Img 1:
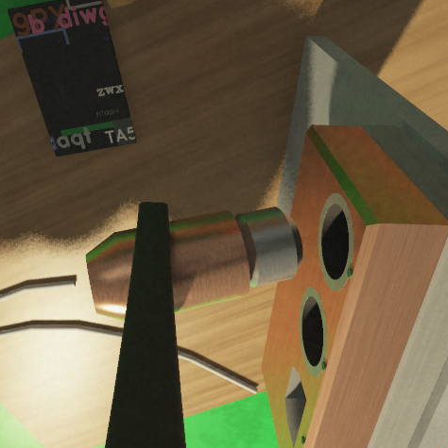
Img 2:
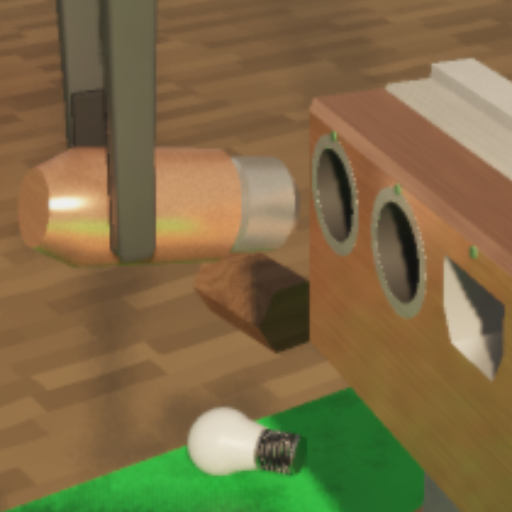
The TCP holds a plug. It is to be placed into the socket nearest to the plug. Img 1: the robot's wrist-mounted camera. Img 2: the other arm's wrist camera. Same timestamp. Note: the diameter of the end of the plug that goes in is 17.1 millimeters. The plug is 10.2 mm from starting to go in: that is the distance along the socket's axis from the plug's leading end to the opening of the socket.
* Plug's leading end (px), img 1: [291, 240]
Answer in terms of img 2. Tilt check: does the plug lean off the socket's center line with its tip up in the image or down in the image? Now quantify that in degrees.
Down, 8°
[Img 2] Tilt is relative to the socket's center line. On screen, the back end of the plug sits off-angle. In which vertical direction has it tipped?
Up
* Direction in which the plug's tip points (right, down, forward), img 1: [0.97, -0.19, 0.16]
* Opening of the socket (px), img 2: [334, 195]
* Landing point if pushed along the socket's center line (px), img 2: [334, 194]
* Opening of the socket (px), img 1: [334, 241]
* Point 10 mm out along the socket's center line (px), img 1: [292, 240]
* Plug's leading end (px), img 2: [282, 203]
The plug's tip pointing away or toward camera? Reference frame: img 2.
away
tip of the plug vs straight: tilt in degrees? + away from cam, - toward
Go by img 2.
+12°
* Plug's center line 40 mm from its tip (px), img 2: [73, 207]
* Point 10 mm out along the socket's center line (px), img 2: [283, 203]
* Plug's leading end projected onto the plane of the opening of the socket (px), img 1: [334, 241]
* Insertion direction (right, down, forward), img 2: [0.86, -0.10, 0.50]
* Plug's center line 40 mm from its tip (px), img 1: [122, 277]
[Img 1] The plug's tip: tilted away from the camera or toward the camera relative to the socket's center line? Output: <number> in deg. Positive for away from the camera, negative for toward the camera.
5
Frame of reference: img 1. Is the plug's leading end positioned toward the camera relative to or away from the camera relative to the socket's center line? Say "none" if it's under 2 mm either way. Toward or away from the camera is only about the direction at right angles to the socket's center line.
none
